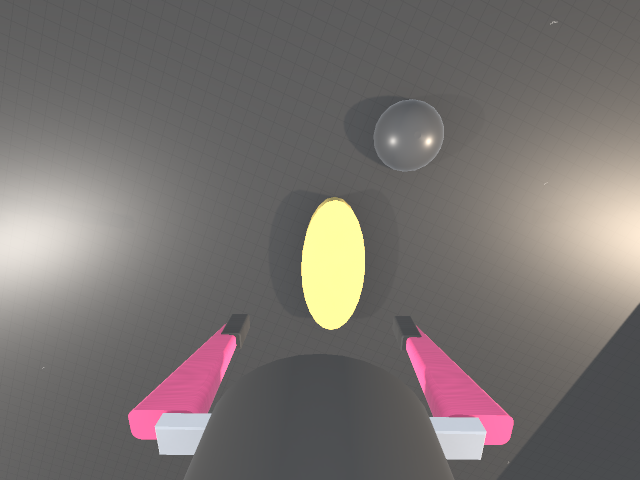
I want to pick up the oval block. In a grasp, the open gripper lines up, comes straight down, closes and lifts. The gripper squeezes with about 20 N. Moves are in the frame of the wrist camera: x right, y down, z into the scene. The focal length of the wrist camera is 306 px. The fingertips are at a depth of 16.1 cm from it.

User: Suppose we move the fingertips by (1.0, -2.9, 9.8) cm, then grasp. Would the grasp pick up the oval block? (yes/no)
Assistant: yes

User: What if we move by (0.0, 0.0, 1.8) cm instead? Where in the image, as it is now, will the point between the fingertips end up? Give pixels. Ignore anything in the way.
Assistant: (321, 313)

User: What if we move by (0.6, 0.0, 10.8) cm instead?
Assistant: (327, 289)
